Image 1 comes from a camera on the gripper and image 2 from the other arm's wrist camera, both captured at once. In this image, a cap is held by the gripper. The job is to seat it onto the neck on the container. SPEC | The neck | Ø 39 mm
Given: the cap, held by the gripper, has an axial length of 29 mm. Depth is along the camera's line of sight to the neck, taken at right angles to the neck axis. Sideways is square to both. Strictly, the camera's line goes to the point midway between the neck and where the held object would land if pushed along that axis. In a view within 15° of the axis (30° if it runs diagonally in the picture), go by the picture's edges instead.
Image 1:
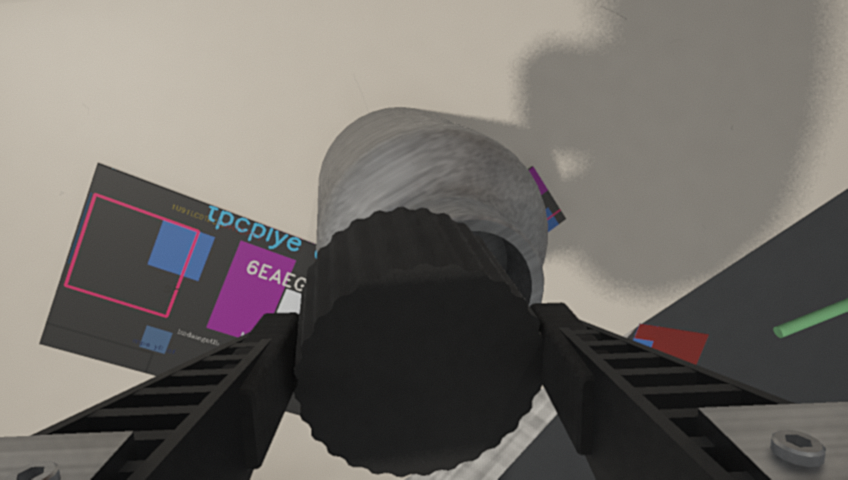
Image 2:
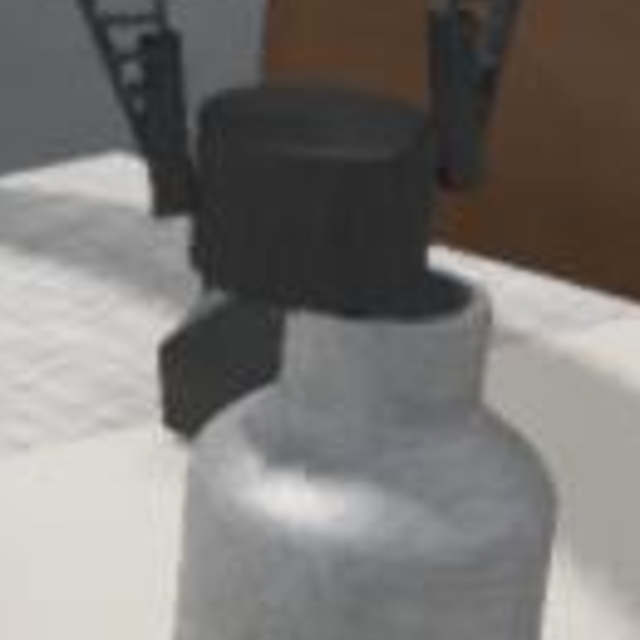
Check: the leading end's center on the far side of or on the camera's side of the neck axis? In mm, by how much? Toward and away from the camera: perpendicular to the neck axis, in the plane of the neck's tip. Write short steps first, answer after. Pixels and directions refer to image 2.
Image 2: leading end at (307, 262), neck at (392, 288)
Image 1: leading end at (403, 301), neck at (468, 294)
Let g be the gap along the axis, d the offset away from image 2's camera, and s the offset to the right in image 2
s ≈ -16.3 mm
In image 2 it looks 3.2 mm out along the axis: 0.95 g + 0.33 d + 0.01 s = 3.2
In image 1 it looks -6.7 mm out along the axis: 0.47 g - 0.69 d + 0.55 s = -6.7
Solving: g = 3.8 mm, d = -0.7 mm
Answer: 0.7 mm to the camera's side

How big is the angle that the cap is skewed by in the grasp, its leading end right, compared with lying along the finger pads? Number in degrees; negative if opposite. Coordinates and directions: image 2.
-8

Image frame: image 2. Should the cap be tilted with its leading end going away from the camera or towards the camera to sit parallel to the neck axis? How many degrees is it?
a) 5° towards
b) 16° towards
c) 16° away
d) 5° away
a
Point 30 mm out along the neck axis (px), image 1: (510, 358)
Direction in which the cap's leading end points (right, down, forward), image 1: [-0.17, -0.38, 0.91]
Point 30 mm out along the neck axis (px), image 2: (407, 135)
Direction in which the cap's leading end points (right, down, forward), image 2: [-0.09, 0.96, 0.25]
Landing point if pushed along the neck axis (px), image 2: (306, 281)
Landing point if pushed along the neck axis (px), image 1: (400, 294)
